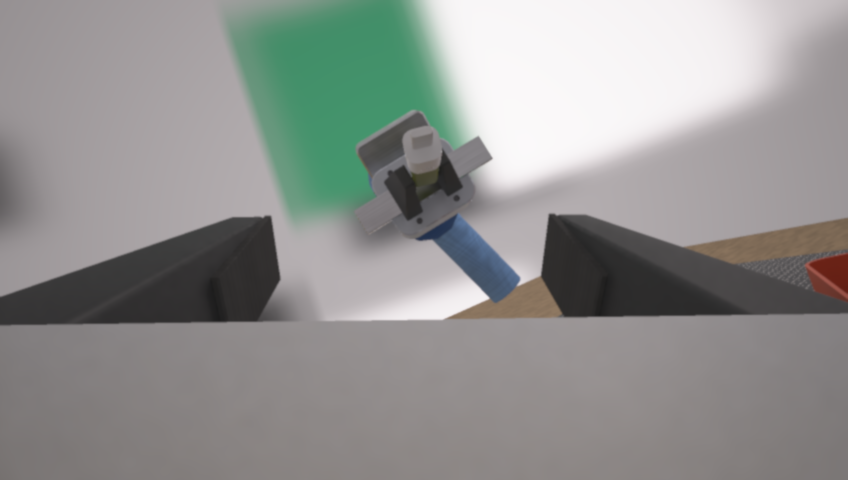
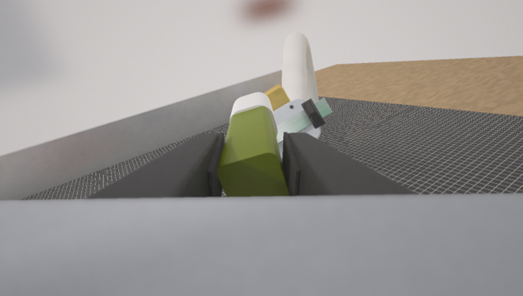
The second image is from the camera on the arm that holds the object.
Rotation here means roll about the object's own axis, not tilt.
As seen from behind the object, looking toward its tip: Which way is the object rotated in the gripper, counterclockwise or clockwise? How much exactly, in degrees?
counterclockwise, 17°

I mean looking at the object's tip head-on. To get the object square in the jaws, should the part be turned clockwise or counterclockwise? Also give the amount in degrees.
counterclockwise, 17°
